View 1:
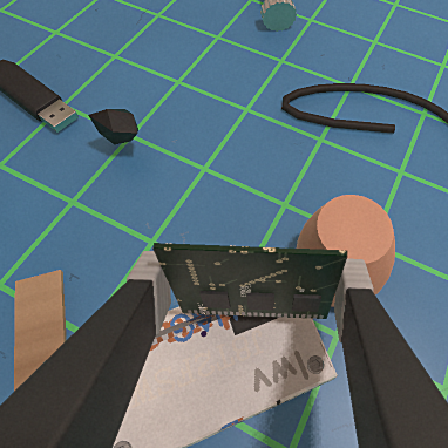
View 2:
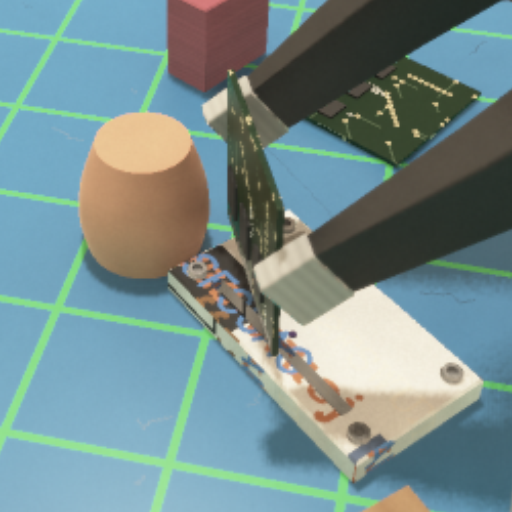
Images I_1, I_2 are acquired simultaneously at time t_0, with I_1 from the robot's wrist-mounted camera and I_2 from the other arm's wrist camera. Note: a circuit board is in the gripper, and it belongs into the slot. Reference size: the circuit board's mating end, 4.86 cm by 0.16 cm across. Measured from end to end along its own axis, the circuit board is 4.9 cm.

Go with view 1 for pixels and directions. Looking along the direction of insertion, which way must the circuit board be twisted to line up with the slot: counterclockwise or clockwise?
counterclockwise
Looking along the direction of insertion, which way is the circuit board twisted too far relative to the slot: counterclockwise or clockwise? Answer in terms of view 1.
clockwise
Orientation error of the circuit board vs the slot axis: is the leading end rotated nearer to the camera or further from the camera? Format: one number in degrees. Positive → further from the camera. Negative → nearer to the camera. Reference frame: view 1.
-3
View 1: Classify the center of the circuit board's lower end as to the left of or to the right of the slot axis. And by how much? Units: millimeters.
18.5 mm right
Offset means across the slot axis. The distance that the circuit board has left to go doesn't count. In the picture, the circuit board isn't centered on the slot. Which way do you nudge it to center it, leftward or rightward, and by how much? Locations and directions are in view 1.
Leftward, 18.5 mm
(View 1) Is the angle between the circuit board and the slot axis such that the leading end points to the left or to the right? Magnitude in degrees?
1° right
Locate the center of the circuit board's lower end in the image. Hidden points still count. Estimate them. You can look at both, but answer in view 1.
(254, 314)
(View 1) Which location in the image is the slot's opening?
(199, 320)
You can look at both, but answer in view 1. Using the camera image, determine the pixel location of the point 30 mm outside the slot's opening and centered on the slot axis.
(189, 292)
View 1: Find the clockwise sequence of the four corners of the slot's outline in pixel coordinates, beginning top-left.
(123, 345), (266, 289), (270, 298), (126, 355)
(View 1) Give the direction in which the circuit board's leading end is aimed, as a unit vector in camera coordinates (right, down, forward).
[-0.02, 0.60, 0.80]
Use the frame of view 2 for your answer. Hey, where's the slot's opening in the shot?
(278, 343)
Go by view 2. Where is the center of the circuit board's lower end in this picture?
(251, 281)
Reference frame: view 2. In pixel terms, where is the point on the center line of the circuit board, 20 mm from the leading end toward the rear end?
(252, 226)
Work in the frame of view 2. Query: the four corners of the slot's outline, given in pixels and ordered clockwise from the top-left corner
(210, 284), (221, 278), (353, 409), (341, 416)
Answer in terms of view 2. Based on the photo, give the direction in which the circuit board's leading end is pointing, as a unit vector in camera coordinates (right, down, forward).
[0.00, 0.74, 0.67]
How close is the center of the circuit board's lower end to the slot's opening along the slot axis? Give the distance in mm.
2.9 mm
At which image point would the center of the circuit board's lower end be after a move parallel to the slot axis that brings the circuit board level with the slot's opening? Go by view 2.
(250, 289)
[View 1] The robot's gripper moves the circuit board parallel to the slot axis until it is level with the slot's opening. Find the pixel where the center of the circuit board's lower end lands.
(254, 316)
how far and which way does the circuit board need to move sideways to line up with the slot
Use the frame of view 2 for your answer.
7.7 mm right
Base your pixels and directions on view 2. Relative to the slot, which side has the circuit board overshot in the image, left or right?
Left
